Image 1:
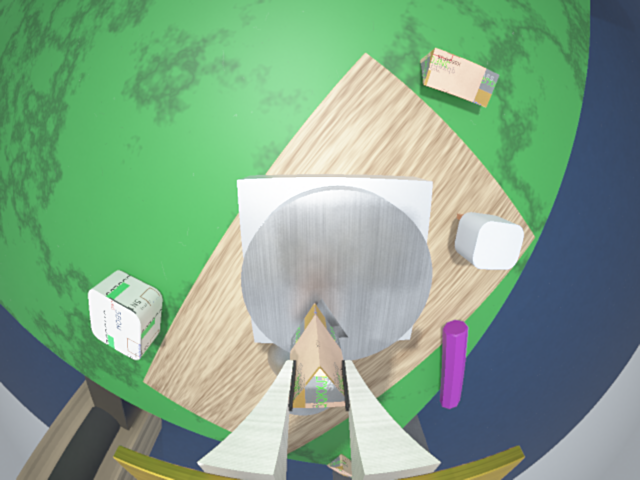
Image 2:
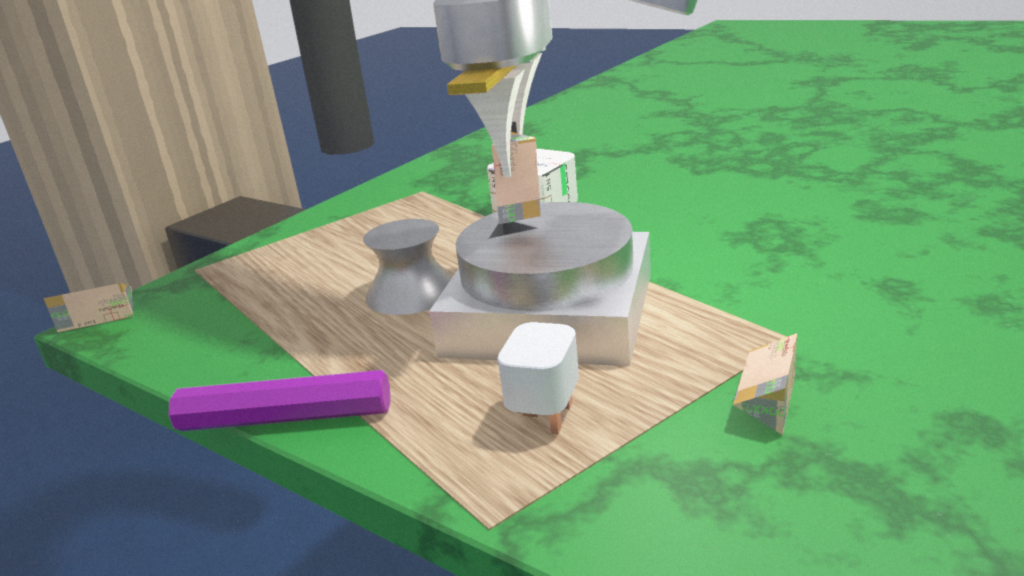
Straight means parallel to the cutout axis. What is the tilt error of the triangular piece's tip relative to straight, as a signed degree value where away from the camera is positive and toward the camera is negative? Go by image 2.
+3°
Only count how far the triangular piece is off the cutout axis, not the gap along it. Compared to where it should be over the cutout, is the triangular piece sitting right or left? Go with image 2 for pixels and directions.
right
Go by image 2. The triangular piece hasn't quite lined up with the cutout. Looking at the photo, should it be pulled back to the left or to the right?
It should be pulled back to the left.
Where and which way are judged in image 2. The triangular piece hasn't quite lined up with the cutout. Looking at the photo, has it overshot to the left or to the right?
It has overshot to the right.
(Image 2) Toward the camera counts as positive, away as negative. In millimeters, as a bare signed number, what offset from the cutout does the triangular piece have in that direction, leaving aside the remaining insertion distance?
-2.4
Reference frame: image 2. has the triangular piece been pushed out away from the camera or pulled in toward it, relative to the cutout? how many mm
pushed out away from the camera, 2.4 mm
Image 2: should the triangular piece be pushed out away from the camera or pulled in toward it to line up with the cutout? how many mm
pulled in toward the camera, 2.4 mm
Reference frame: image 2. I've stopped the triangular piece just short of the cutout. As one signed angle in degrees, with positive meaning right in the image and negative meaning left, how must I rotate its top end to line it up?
-2°
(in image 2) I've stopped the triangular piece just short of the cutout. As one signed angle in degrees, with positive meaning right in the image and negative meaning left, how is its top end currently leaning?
2°
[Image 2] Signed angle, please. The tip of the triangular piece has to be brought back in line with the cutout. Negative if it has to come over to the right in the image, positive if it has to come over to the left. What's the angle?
-2°
